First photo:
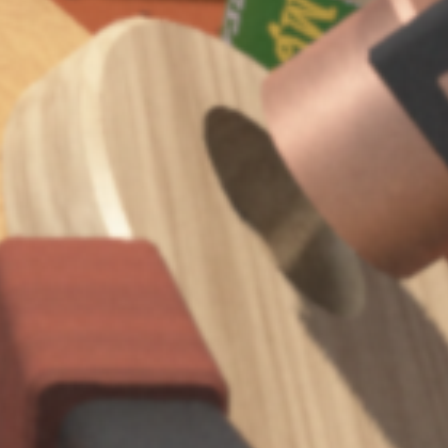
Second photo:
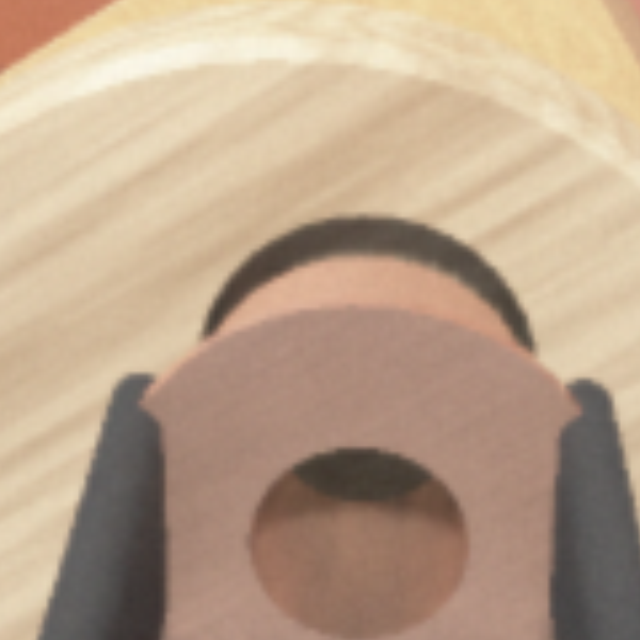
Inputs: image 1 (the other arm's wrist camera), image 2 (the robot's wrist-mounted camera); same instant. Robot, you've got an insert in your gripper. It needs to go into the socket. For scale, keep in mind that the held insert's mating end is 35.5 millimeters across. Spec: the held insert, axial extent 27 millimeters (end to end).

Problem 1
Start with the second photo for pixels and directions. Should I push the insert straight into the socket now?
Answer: Yes. It's lined up and straight, so push it straight in.
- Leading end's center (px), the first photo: (339, 175)
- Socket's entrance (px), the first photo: (285, 209)
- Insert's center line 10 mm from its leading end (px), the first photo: (397, 136)
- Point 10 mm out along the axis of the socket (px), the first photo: (341, 172)
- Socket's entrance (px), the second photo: (366, 375)
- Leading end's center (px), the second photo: (364, 416)
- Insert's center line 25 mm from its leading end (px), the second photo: (359, 535)
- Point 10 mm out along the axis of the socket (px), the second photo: (364, 416)
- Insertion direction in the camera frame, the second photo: [0.04, -0.42, 0.91]
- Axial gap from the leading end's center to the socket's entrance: 10 mm
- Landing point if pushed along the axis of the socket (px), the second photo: (366, 377)
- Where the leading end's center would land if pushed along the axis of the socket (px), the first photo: (286, 211)
